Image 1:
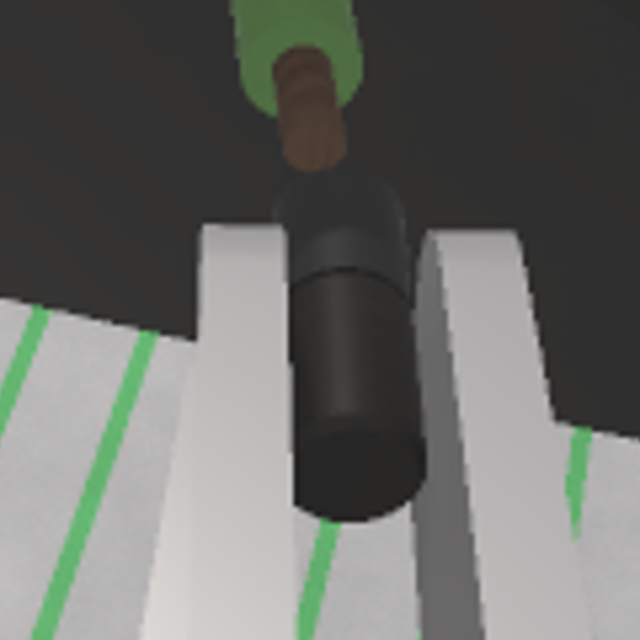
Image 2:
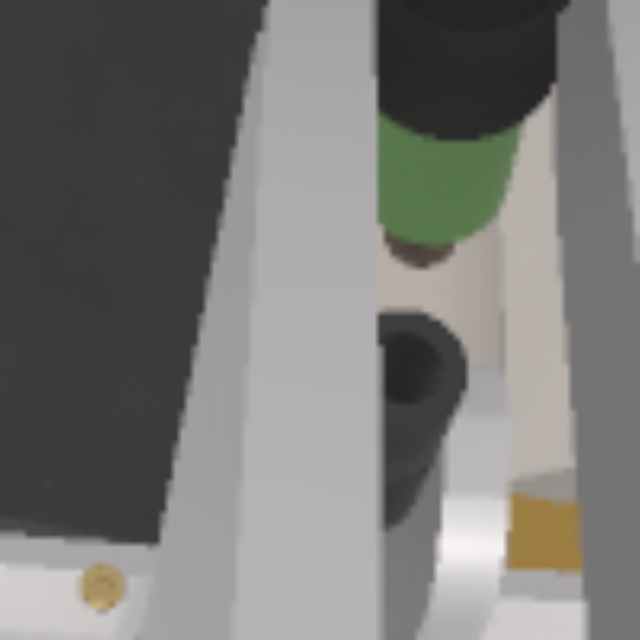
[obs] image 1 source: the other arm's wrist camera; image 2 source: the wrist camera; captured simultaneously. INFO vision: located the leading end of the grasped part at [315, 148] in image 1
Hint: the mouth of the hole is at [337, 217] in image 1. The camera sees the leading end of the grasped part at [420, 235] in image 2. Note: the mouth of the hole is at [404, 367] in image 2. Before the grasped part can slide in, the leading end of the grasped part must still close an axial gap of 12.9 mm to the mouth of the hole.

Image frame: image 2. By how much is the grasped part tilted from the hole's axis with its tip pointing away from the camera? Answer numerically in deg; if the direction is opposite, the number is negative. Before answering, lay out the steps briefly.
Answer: If it were straight, the grasped part would be seen about 24° from end-on
It's seen about 22° from end-on
Its tail end leans 24 - 22 = 2° closer to the camera, so its tip points farther from the camera
Answer: 2
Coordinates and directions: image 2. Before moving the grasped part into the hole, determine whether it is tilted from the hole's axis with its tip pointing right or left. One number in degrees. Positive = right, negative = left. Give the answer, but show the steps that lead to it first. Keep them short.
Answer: Tip at [420, 235]
30 mm back along its center line: [459, 11]
If it were straight, that would be at [500, 2]
The difference has a component of 35.6 px left
At about 19.91 px/mm, that's 35.6 / 19.91 = 1.8 mm
Its tail end leans asin(1.8 / 30) = 3° that way, so its tip points right
Answer: 3
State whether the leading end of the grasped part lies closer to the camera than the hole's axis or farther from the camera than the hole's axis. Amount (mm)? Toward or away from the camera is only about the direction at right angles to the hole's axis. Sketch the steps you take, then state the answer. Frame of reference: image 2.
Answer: Image 2: tip at [420, 235], hole at [404, 367]
Image 1: tip at [315, 148], hole at [337, 217]
Let g be the gap along the axis, d the offset away from image 2's camera, and s the offset to the right in image 2
s ≈ -1.9 mm
In image 2 it looks 7.8 mm out along the axis: 0.37 g + 0.93 d + 0.01 s = 7.8
In image 1 it looks 4.8 mm out along the axis: 0.6 g - 0.79 d + 0.15 s = 4.8
Solving: g = 12.8 mm, d = 3.3 mm
Answer: 3.3 mm farther
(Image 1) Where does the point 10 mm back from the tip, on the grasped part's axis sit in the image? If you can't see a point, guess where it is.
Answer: [301, 66]
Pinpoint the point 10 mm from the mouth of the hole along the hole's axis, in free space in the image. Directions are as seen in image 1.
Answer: [331, 127]
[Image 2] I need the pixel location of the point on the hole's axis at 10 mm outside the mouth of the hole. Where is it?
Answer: [426, 310]
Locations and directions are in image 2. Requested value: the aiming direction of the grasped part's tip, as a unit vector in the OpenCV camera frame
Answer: [-0.01, 0.50, 0.87]
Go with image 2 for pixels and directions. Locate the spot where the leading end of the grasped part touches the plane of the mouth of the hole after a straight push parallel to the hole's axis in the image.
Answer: [393, 313]
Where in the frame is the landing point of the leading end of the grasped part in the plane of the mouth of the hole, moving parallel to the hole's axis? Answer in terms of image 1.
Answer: [321, 262]
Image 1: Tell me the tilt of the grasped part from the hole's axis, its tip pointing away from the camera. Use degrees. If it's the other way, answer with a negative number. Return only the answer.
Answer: 2
